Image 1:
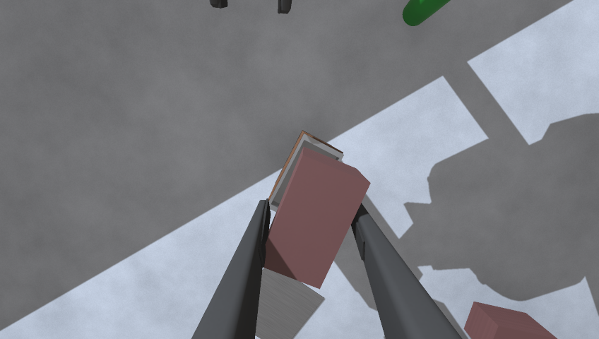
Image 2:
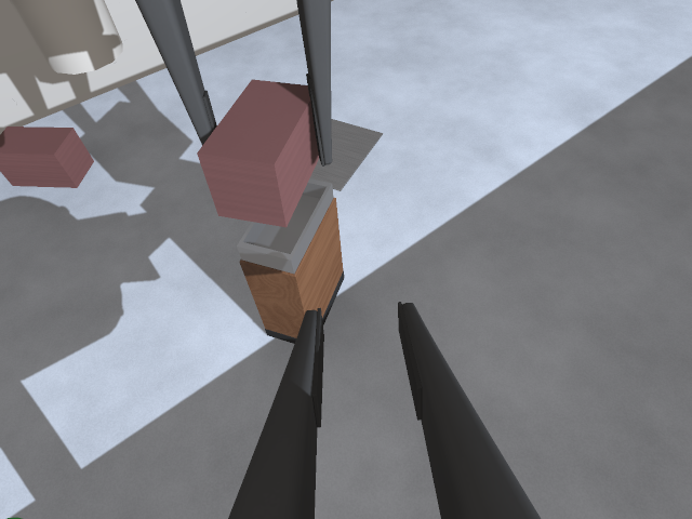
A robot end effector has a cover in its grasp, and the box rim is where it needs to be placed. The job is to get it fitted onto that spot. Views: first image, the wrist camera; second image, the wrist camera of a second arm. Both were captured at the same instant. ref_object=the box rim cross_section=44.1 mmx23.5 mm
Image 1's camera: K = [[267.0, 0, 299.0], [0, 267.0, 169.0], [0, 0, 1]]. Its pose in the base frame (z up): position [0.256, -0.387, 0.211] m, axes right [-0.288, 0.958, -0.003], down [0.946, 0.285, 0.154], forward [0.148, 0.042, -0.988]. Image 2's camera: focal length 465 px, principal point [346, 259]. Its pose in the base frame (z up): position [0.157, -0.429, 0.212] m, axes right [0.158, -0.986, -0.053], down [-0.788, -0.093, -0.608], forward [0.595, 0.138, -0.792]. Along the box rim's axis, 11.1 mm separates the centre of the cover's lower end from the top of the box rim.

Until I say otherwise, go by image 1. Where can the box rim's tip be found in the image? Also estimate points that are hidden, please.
[304, 181]

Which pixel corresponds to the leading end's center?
[310, 201]

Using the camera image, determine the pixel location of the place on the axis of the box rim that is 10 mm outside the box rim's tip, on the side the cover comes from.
[304, 185]

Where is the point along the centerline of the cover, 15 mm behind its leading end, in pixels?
[311, 212]

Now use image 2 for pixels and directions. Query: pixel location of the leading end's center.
[274, 180]

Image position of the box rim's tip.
[286, 213]

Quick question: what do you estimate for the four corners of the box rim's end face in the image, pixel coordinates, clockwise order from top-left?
[282, 172], [332, 183], [291, 260], [236, 246]

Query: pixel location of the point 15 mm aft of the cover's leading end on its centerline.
[268, 150]

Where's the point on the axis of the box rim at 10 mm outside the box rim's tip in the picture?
[282, 195]

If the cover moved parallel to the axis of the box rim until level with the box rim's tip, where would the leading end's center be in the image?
[279, 200]

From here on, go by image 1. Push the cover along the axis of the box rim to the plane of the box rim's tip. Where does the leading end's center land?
[309, 196]

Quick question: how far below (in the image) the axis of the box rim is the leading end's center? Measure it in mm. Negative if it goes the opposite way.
8.0

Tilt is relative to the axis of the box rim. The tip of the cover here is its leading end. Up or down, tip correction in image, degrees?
Down 2.2°

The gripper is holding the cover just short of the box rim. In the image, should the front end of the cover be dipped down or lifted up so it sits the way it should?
down

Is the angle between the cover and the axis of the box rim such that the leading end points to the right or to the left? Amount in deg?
Right, 1.3 deg

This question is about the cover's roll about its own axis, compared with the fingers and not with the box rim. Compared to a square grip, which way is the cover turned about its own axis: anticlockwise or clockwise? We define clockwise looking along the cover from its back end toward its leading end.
Clockwise

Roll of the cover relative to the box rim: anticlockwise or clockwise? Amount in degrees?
Anticlockwise, 5.0 deg

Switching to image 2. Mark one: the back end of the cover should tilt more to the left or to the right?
left

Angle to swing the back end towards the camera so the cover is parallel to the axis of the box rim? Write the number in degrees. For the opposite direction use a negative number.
2.1
